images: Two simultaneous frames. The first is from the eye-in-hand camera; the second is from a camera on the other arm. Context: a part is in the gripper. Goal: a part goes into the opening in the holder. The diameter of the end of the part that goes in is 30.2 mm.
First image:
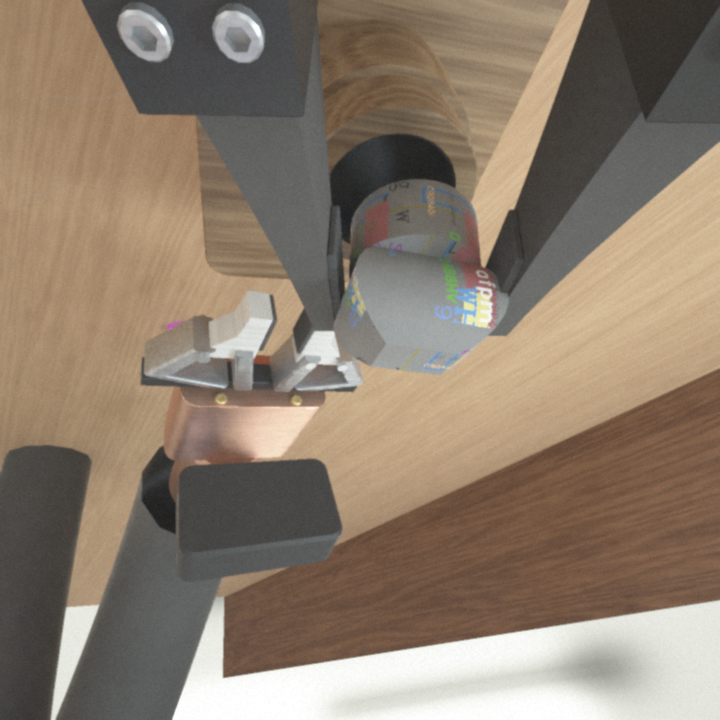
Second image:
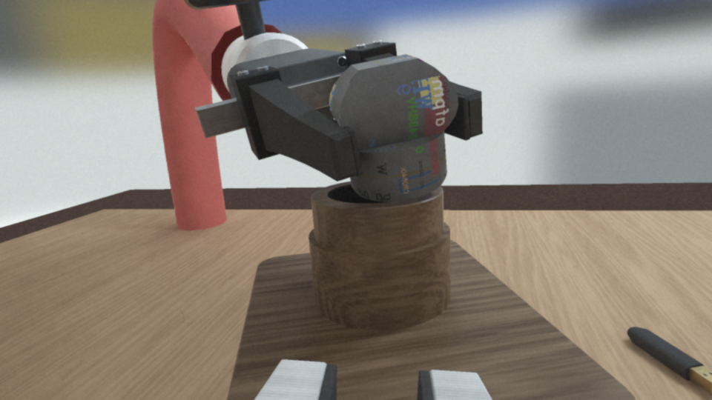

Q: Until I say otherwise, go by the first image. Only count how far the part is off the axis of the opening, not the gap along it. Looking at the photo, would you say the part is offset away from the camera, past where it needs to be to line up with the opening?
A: Yes
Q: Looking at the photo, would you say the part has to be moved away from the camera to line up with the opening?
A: No
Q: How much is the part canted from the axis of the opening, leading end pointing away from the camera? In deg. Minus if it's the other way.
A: -6
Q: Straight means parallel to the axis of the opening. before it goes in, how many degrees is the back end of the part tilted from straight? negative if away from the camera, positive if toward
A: -6°
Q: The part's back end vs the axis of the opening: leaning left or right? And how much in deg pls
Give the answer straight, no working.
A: 12° left
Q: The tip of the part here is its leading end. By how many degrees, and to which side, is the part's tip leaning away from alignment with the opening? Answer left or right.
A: 12 degrees, right
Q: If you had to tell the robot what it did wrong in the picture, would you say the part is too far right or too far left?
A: I'd say it's too far right.
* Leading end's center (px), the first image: [413, 224]
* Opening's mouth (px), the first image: [389, 199]
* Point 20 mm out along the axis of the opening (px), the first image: [405, 258]
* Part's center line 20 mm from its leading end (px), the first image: [414, 294]
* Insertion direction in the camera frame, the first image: [-0.14, -0.83, 0.54]
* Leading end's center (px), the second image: [398, 180]
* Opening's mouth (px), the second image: [376, 190]
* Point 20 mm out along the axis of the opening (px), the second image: [372, 128]
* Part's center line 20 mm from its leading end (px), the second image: [390, 119]
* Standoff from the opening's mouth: 0.36 cm
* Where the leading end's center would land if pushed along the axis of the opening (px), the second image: [399, 191]
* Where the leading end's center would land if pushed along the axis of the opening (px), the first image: [410, 215]
